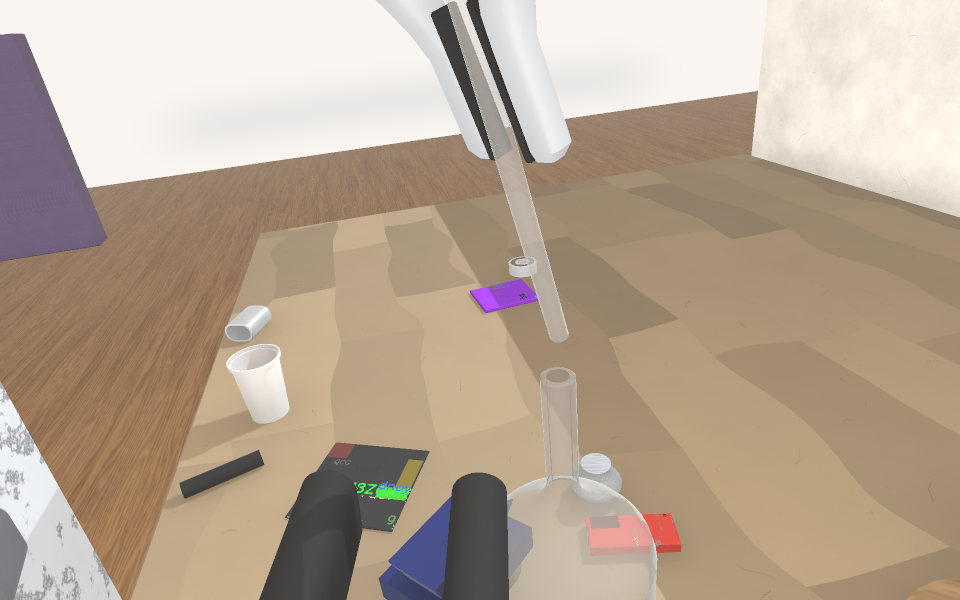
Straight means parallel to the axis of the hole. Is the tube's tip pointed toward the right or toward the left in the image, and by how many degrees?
Toward the right, 9°
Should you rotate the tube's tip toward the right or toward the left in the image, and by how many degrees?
Toward the left, 9°
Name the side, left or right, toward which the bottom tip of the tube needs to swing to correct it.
left
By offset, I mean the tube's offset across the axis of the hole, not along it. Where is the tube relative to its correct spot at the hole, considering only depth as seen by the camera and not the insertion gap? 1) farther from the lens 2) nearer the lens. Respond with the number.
1
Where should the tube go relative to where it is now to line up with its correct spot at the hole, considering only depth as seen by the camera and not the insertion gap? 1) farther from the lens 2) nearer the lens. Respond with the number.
2
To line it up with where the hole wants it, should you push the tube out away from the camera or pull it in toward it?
Pull in
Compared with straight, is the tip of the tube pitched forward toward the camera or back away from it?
The tip is pitched back away from the camera.
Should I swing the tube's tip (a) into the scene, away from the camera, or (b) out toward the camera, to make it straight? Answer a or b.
b
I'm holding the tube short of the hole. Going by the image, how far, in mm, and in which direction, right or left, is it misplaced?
0.7 mm, right
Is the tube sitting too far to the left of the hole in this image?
No
